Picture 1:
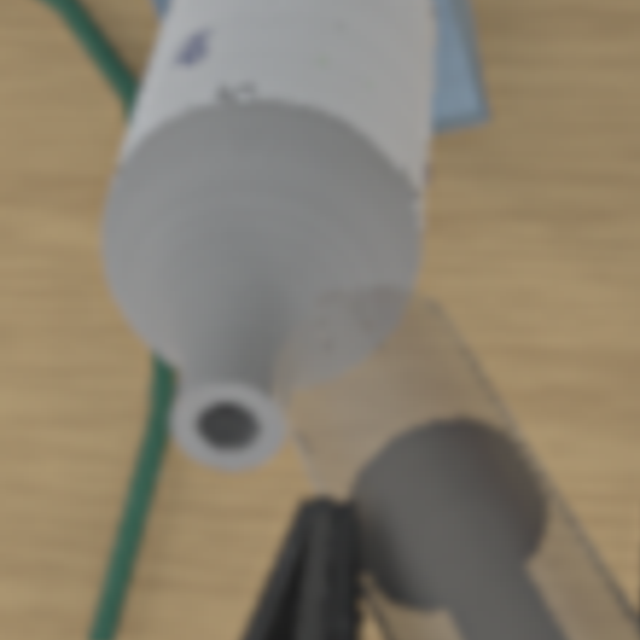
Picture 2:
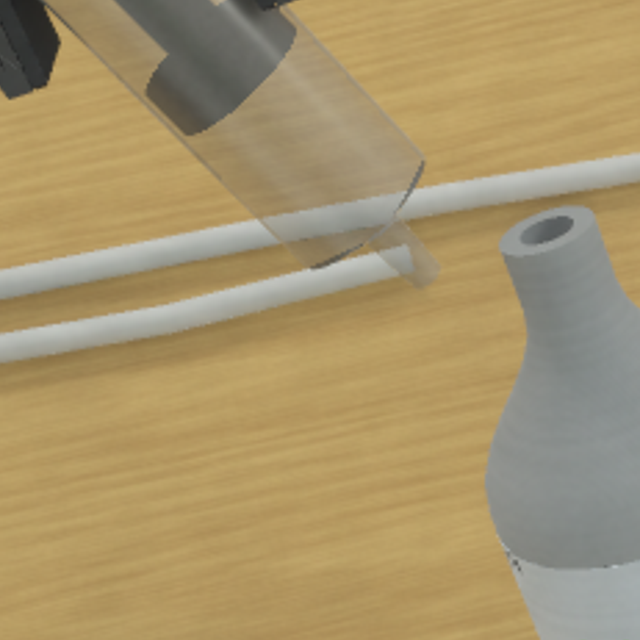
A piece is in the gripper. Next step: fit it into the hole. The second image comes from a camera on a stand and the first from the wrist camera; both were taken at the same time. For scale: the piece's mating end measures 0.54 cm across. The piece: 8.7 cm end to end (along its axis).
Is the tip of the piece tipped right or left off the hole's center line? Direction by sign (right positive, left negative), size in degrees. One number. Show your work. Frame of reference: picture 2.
Tip at (428, 277)
30 mm back along its center line: (259, 100)
If it were straight, that would be at (338, 53)
The difference has a component of 91.7 px left
At about 8.55 px/mm, that's 91.7 / 8.55 = 10.7 mm
Its tail end leans asin(10.7 / 30) = 21° that way, so its tip points right
Final answer: 21
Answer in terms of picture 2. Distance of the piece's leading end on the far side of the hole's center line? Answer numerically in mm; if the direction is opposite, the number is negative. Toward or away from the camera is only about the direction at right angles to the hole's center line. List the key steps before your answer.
Picture 2: tip at (428, 277), hole at (546, 230)
Picture 1: tip at (334, 307), hole at (228, 427)
Let g be the gap along the axis, d the offset away from picture 2's camera, and s the offset to the right in picture 2
s ≈ -16.5 mm
In picture 2 it looks -0.5 mm out along the axis: 0.93 g + 0.38 d + 0.01 s = -0.5
In picture 1 it looks -14.6 mm out along the axis: 0.65 g + 0.72 d + 0.23 s = -14.6
Solving: g = 9.1 mm, d = -23.3 mm
Final answer: -23.3
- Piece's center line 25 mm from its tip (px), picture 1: (407, 443)
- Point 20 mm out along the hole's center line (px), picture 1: (206, 543)
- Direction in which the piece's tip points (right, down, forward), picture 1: [-0.36, -0.53, 0.77]
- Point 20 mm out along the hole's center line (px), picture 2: (497, 94)
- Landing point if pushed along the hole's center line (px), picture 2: (453, 340)
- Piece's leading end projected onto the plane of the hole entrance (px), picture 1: (340, 259)
